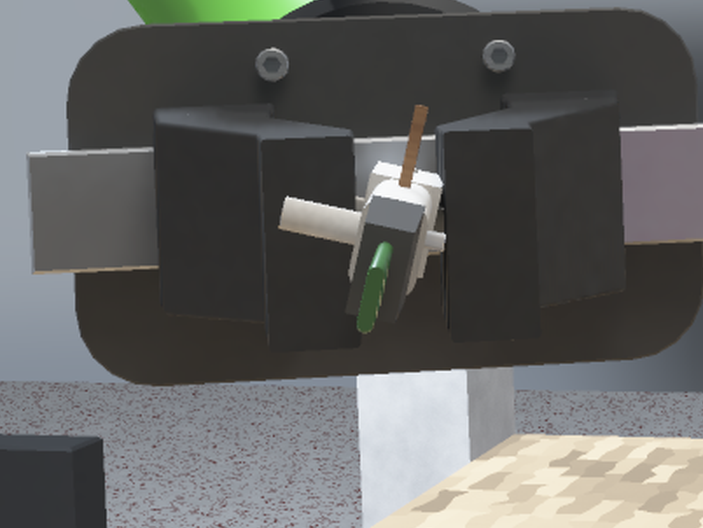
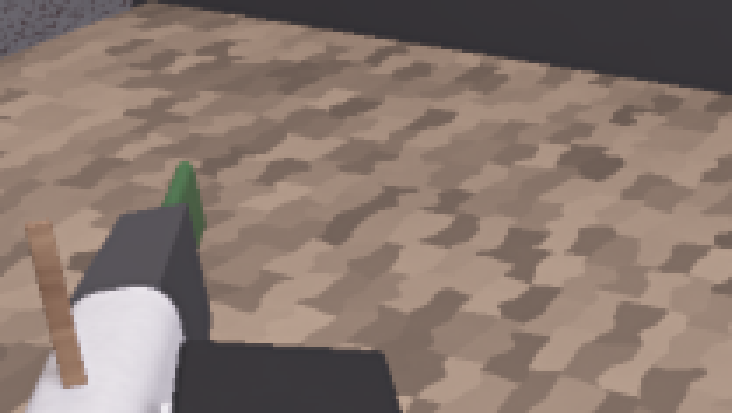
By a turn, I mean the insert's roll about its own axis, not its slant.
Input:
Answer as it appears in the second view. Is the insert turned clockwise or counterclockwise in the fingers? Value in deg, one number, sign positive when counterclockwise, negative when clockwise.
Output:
15

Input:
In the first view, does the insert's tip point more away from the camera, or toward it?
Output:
Toward

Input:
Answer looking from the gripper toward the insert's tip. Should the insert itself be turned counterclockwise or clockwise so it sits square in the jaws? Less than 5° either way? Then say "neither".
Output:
Clockwise

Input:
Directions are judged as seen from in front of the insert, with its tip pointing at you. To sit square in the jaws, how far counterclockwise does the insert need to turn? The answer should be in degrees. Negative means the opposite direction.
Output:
15
